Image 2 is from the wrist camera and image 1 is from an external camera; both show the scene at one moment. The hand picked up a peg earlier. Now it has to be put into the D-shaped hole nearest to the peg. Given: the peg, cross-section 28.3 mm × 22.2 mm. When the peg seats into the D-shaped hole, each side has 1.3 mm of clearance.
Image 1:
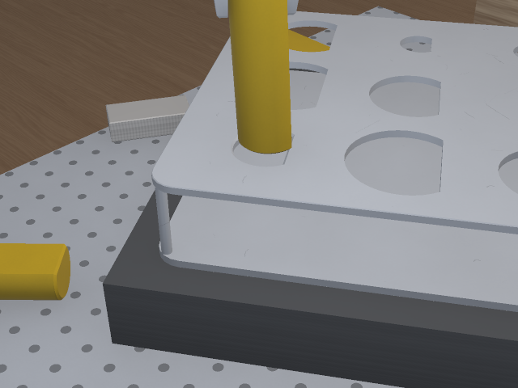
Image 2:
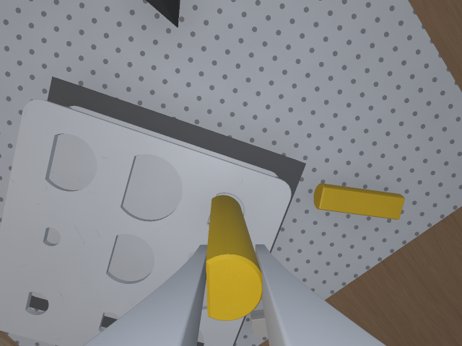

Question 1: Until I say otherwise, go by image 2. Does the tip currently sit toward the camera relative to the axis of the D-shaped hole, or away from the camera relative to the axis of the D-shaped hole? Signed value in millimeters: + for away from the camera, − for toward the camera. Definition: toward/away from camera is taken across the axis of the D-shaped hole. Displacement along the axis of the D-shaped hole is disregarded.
-2.1

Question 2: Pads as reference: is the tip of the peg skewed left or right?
Left

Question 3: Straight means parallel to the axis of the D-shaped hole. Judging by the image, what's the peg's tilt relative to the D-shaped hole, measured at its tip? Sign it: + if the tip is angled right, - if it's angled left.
-2°

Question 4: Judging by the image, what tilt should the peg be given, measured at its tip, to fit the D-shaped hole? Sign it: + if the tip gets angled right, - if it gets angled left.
2°

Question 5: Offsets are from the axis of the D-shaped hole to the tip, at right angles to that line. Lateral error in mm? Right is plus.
-1.2 mm

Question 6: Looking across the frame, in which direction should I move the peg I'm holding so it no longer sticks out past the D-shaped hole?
To the right.

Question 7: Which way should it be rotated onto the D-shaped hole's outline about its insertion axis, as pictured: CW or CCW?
CW
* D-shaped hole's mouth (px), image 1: (267, 146)
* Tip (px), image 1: (269, 138)
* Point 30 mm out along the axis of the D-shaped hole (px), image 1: (266, 87)
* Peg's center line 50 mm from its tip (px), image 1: (264, 33)
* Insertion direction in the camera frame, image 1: [0.01, 0.82, 0.57]
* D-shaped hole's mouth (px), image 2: (224, 213)
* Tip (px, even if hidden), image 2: (222, 212)
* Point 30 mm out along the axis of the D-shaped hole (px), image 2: (223, 228)
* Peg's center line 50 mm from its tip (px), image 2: (224, 243)
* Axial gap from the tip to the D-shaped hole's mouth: 5.7 mm
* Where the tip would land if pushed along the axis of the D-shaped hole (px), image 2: (222, 210)
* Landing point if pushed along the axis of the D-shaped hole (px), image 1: (269, 149)

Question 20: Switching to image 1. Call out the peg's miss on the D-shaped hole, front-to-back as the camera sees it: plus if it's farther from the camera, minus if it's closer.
-2.0 mm
